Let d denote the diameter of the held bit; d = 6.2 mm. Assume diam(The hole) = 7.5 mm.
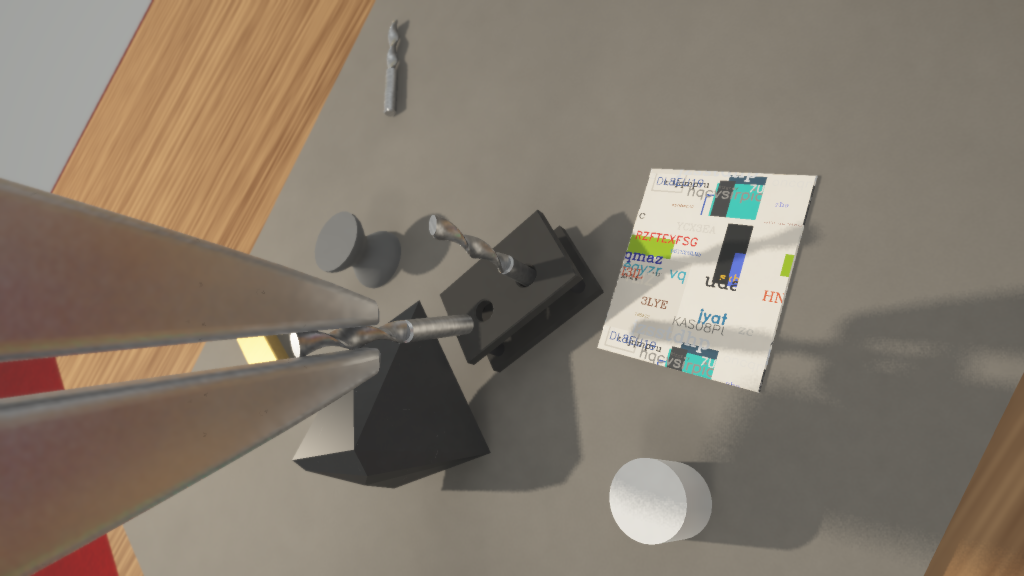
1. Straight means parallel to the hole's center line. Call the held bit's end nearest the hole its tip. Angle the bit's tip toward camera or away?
toward
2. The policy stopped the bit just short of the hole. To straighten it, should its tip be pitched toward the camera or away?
Its tip should be pitched toward the camera.
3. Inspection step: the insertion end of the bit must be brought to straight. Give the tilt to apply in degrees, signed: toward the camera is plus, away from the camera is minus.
7°
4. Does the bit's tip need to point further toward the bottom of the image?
Yes
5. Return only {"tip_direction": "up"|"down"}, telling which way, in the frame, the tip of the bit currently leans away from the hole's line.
{"tip_direction": "up"}
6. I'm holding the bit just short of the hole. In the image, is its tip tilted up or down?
Up
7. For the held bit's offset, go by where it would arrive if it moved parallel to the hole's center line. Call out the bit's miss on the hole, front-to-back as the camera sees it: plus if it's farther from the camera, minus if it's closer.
-9.5 mm
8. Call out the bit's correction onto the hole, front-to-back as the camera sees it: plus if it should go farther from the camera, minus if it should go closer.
+9.5 mm
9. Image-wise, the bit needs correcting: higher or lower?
Higher
